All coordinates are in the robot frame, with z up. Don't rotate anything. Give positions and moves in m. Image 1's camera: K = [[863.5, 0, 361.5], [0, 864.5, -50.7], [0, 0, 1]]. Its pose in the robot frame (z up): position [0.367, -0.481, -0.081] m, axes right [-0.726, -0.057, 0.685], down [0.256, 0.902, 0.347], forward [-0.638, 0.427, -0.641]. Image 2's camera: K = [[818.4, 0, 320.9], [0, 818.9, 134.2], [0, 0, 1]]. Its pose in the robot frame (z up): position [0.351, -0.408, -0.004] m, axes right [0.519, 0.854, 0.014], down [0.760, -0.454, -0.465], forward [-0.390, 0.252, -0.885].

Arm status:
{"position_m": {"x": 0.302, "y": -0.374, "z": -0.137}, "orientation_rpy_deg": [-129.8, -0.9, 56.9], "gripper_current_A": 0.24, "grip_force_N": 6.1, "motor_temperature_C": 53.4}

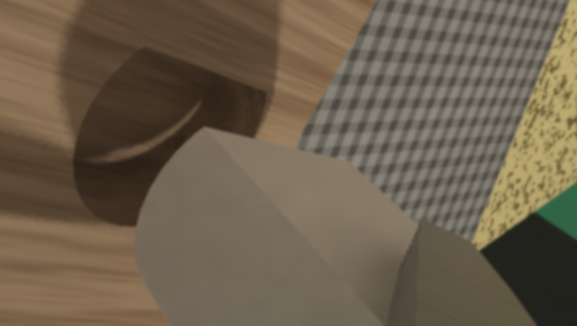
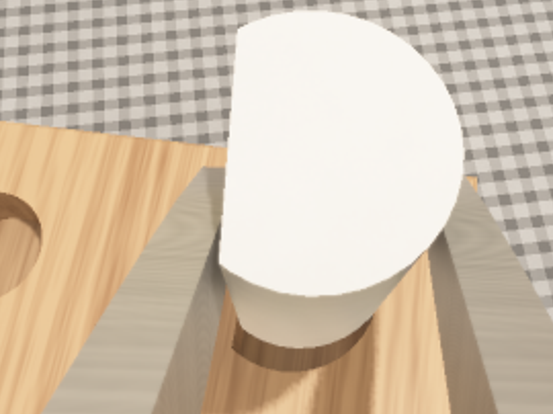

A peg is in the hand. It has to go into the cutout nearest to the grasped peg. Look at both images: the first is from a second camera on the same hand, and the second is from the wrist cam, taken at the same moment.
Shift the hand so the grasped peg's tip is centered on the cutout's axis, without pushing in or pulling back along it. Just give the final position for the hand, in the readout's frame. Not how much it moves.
{"x": 0.301, "y": -0.376, "z": -0.137}
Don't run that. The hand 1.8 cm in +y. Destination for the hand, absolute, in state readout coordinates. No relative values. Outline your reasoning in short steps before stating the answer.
Now at {"x": 0.302, "y": -0.374, "z": -0.137}
Move by {"x": 0.000, "y": 0.018, "z": 0.000}
x: 0.302 + 0.000 = 0.302
y: -0.374 + 0.018 = -0.356
z: -0.137 + 0.000 = -0.137
Final answer: {"x": 0.302, "y": -0.356, "z": -0.137}
